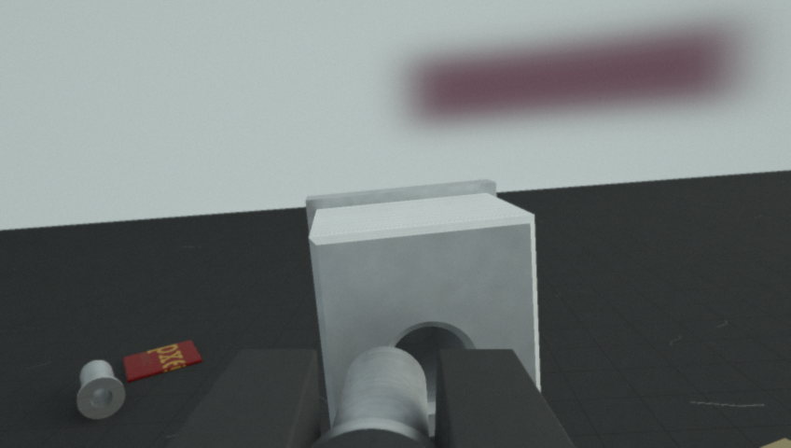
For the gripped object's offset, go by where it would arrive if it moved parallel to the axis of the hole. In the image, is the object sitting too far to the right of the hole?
No

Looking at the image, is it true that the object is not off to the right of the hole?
Yes

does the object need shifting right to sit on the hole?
yes

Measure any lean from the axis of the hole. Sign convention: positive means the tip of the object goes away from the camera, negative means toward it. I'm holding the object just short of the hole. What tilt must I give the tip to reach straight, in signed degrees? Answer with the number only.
-4

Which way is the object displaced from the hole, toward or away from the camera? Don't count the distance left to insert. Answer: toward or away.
toward

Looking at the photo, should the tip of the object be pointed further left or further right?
It should be pointed further left.
